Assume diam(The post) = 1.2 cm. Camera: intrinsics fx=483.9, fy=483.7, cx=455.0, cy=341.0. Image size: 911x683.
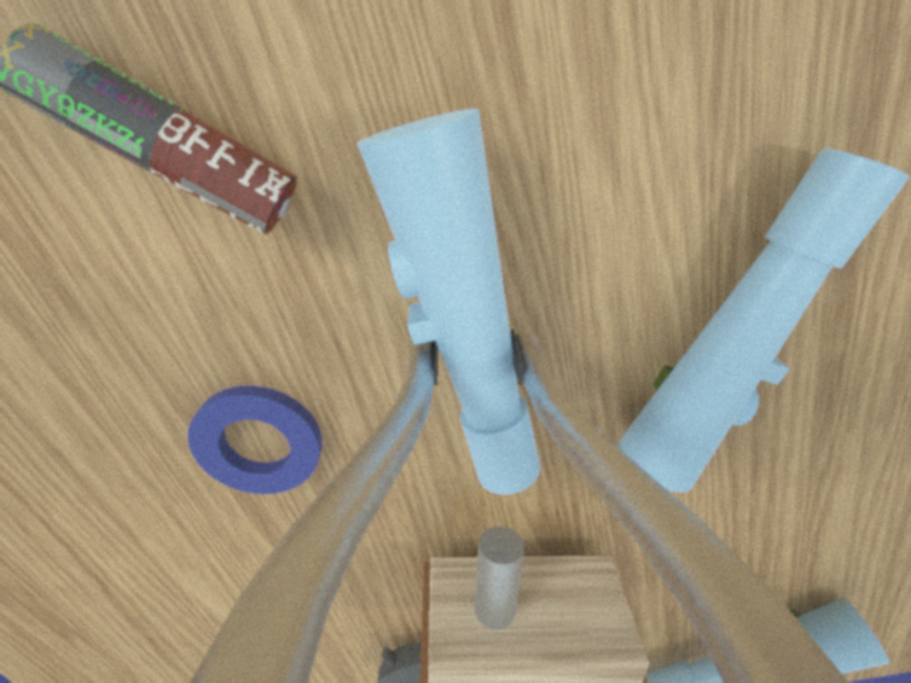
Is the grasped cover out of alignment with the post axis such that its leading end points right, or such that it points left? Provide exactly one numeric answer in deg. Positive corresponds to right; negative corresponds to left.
14.9

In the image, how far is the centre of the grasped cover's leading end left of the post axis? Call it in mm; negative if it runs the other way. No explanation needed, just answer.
-0.1

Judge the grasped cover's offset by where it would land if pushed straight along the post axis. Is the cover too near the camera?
No

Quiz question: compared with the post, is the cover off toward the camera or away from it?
Away from it

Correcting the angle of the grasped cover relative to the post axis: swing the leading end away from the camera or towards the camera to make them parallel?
Towards
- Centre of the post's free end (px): [501, 544]
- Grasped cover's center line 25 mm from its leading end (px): [488, 393]
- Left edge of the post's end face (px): [478, 540]
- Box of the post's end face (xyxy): [478, 526, 524, 564]
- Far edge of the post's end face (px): [503, 526]
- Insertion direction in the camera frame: [-0.02, 0.88, 0.48]
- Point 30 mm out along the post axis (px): [509, 458]
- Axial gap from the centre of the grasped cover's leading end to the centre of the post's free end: 20.4 mm
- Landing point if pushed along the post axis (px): [503, 526]
